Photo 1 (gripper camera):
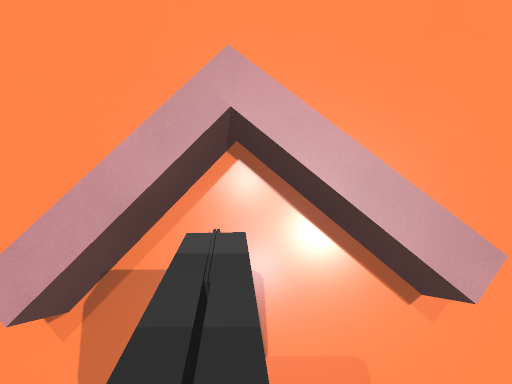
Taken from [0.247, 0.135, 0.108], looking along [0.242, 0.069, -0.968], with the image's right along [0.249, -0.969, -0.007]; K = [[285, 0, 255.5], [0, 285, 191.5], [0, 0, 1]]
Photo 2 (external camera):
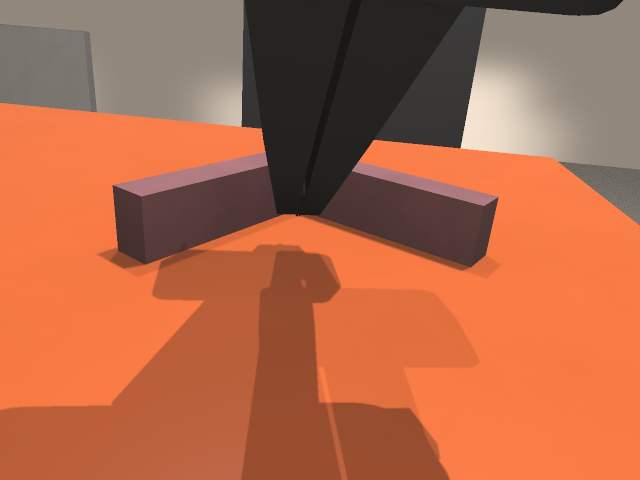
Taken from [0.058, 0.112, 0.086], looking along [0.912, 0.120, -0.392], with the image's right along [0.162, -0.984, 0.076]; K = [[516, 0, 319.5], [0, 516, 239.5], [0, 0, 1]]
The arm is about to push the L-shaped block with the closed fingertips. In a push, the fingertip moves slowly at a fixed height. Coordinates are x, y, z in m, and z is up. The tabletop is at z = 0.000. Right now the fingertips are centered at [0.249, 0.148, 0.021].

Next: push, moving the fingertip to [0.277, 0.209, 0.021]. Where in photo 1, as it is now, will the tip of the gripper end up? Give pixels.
[68, 120]

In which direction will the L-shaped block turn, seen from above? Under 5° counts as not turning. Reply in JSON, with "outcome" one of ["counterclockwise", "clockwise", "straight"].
{"outcome": "clockwise"}
